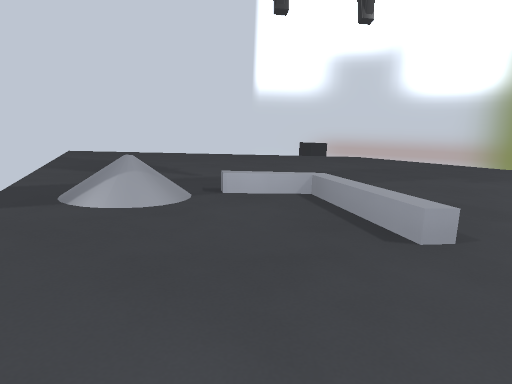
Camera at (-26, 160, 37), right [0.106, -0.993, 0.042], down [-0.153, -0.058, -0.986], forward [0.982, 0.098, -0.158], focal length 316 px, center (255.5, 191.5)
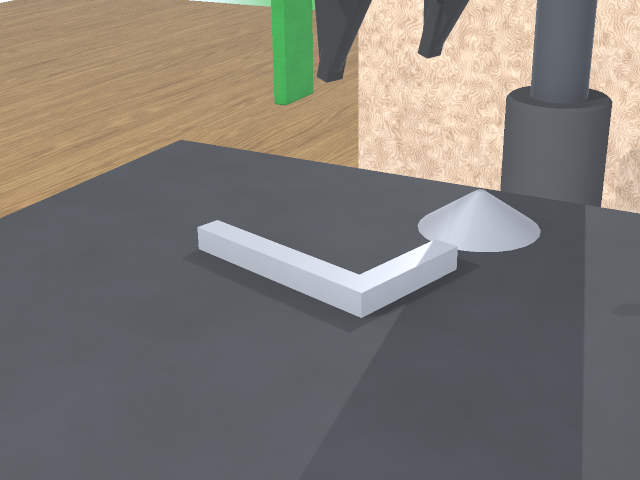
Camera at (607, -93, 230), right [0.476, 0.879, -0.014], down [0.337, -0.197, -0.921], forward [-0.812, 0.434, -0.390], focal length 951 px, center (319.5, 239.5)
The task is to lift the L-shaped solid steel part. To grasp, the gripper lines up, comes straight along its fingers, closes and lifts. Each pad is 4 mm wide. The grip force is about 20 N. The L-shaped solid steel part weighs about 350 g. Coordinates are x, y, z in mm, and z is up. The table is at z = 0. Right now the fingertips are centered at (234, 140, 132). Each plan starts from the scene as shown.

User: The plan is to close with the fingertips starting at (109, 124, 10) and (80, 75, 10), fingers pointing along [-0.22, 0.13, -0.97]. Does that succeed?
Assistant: No

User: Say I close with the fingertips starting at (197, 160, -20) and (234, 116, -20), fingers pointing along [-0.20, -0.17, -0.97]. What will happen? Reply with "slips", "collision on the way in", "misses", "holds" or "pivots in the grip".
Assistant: collision on the way in

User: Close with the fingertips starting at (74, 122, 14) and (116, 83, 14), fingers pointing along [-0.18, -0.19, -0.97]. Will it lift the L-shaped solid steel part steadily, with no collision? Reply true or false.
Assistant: false

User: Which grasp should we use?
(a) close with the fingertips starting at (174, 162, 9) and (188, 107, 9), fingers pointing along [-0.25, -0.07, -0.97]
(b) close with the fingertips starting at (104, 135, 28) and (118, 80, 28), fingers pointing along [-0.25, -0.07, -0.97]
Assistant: (a)

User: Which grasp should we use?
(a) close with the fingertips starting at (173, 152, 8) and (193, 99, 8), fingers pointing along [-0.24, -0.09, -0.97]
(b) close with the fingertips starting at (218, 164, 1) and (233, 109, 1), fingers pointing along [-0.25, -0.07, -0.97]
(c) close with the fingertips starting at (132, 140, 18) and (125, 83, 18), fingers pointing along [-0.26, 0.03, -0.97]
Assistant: (a)

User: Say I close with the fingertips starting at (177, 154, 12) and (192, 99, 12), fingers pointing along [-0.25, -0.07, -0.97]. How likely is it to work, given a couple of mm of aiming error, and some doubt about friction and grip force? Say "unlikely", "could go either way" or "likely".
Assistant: could go either way
